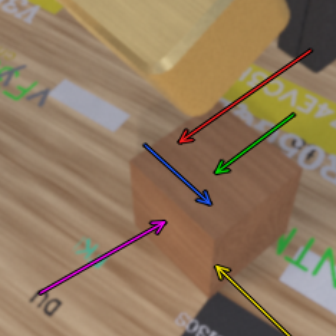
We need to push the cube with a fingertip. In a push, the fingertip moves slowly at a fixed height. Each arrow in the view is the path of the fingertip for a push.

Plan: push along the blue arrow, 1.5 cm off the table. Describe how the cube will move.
It slides along with almost no turn.
